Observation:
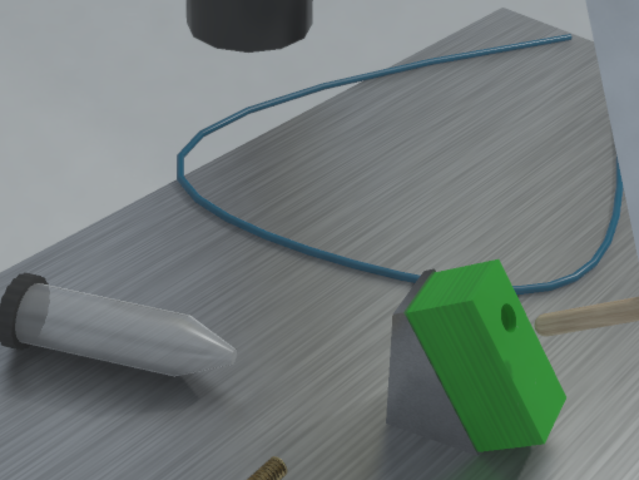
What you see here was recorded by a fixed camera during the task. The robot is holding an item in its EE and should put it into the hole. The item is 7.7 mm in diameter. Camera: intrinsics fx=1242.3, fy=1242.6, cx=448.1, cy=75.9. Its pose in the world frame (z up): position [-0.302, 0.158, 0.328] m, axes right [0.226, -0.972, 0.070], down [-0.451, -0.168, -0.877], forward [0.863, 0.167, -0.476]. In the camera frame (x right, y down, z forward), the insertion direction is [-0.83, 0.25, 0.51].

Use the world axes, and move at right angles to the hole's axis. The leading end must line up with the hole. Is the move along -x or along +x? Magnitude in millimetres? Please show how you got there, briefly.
Move toward the bottom of the picture ≈ -4.5 mm, along [-0.57, -0.36, -0.74]
Move to the far side ≈ -0.4 mm, along [0.81, -0.40, -0.43]
x: -4.5 × -0.57 + -0.4 × 0.81 = 2.2 mm
Final answer: 2.2 mm +x

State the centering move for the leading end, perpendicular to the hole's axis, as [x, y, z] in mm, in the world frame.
[2.2, 1.8, 3.5]

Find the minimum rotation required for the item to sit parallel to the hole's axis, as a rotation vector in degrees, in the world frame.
[-1, -1, -1]

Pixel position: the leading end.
x=535, y=326

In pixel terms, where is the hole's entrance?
x=508, y=318

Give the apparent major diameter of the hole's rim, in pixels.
30

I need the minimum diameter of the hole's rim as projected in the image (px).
15

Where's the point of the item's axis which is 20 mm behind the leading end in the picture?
x=588, y=317

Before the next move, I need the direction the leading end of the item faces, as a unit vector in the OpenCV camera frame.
[-0.84, 0.25, 0.48]

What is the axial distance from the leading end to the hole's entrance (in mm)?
9.8

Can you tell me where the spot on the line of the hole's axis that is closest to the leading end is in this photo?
x=533, y=313

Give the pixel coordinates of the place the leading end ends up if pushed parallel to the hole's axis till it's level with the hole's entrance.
x=511, y=331

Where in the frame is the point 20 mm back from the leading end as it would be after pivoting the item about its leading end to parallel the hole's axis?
x=587, y=317
